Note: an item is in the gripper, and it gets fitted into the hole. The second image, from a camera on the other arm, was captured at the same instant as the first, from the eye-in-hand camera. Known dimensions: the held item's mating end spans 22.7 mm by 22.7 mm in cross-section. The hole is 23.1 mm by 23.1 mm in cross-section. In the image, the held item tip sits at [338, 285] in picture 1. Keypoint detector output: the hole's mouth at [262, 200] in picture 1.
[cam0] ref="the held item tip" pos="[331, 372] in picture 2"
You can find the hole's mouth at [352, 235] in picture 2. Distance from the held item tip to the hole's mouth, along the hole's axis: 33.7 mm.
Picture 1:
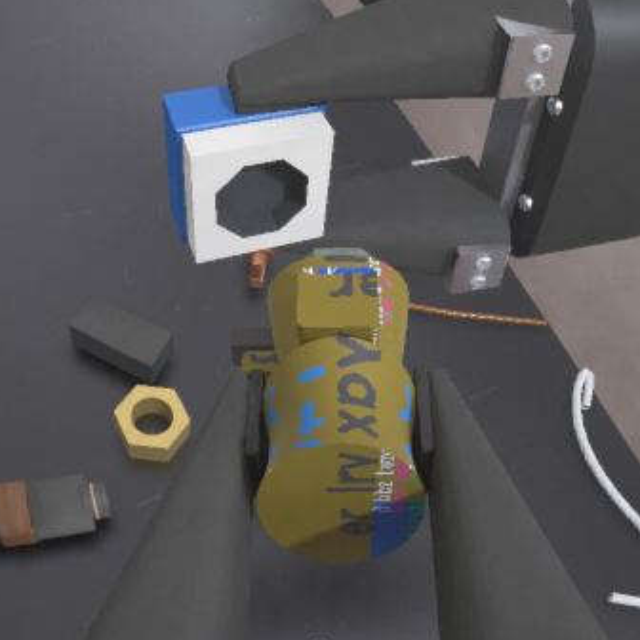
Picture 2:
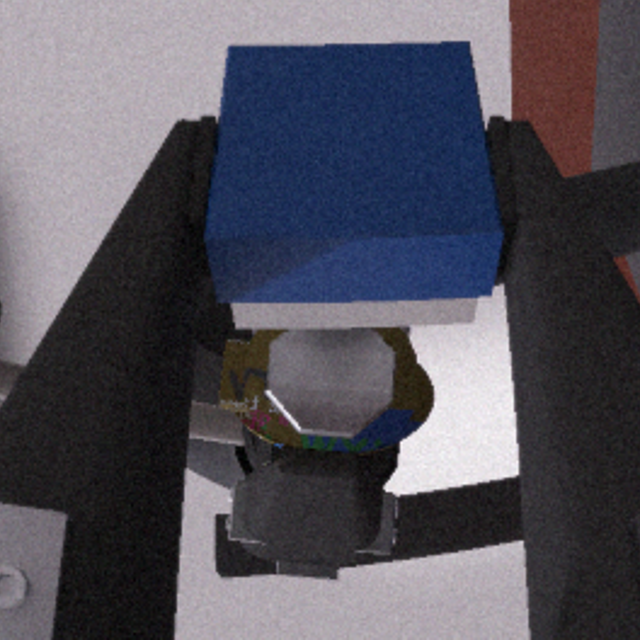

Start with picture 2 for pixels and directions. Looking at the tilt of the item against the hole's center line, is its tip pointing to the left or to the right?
right
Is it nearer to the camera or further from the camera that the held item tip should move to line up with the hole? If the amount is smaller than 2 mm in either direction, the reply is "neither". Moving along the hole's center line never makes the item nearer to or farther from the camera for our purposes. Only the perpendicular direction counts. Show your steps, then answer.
Picture 2: tip at [331, 372], hole at [352, 235]
Picture 1: tip at [338, 285], hole at [262, 200]
Let g be the gap along the axis, d the offset away from picture 2's camera, and s the offset to the right in picture 2
s ≈ -4.0 mm
In picture 2 it looks 24.9 mm out along the axis: 0.61 g - 0.79 d - 0.02 s = 24.9
In picture 1 it looks 6.5 mm across the axis (right is positive): -0.94 d - 0.35 s = 6.5
Solving: g = 33.7 mm, d = -5.4 mm
=> further
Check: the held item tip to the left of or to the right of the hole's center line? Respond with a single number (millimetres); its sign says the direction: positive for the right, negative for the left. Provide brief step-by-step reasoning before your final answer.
Tip at [331, 372], hole at [352, 235]
Gap along the axis ≈ 33.7 mm
Pushed straight in, it lands at [326, 264]
Its miss has a component of 26.1 px to the left
Scale that way ≈ 6.61 px/mm
Offset = 26.1 / 6.61 = 3.9 mm
=> -3.9
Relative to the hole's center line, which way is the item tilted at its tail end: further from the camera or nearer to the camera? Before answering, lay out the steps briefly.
Tip at [331, 372]
50 mm back along its center line: [327, 399]
If it were straight, that would be at [337, 478]
The difference has a component of 72.3 px further from the camera
At about 3.87 px/mm, that's 72.3 / 3.87 = 18.7 mm
Its tail end leans asin(18.7 / 50) = 22° that way, so its tip points nearer to the camera
=> further
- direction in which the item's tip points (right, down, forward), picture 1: [-0.02, -0.63, 0.77]
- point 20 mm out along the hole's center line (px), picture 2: [353, 306]
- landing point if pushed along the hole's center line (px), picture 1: [284, 183]
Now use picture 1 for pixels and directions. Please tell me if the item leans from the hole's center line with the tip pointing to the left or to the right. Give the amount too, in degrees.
right, 19 degrees
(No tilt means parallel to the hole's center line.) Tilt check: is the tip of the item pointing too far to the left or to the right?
right
